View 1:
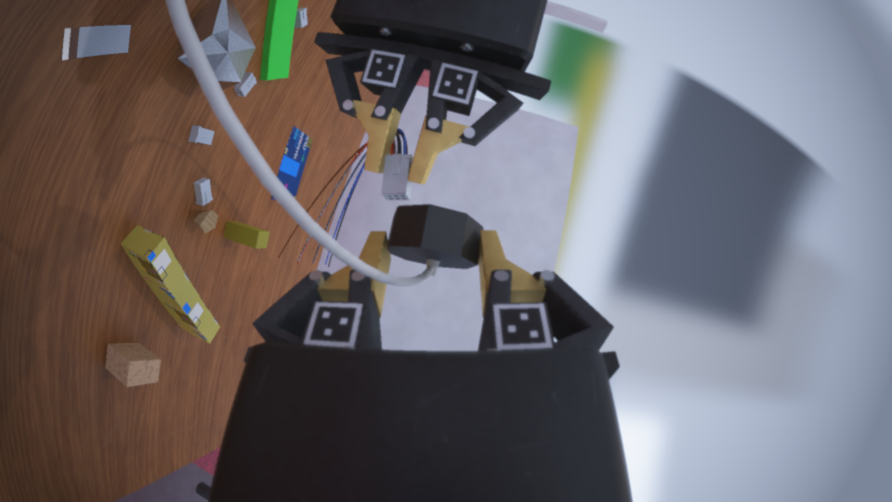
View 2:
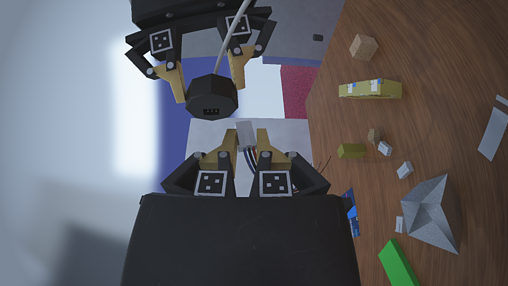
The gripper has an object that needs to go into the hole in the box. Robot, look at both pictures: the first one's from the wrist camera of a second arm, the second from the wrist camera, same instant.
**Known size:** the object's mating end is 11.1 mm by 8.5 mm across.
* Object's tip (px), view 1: [395, 197]
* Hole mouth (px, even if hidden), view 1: [440, 223]
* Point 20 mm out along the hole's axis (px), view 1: [448, 179]
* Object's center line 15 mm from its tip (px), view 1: [399, 166]
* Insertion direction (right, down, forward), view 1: [-0.17, 0.97, -0.20]
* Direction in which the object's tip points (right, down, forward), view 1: [-0.05, 0.98, -0.20]
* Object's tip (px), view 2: [242, 124]
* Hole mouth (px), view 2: [211, 112]
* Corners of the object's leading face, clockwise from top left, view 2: [235, 122], [250, 120], [249, 125], [234, 127]
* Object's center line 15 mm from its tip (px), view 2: [246, 143]
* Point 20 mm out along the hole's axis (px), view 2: [211, 138]
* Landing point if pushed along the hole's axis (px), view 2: [241, 112]
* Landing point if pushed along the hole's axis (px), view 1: [391, 217]

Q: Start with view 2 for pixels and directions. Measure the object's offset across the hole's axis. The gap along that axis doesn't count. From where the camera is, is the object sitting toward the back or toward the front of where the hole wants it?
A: back

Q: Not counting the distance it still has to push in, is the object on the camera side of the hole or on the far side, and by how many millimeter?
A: On the far side, 2.3 mm.

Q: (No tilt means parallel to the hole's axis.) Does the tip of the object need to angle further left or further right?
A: Further right

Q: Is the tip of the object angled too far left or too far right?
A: Too far left

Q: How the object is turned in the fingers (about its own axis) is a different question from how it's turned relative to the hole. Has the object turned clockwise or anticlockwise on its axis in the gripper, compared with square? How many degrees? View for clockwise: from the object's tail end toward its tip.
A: Hard to tell from this view: somewhere between 23.0° clockwise and 6.0° anticlockwise. I'd look again from closer, or from another side.

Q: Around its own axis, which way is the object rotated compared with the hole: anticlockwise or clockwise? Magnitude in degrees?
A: Hard to tell from this view: probably between 15.0° clockwise and 14.0° anticlockwise. A closer look or another angle would help.

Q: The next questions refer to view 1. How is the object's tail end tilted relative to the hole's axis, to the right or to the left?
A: Left
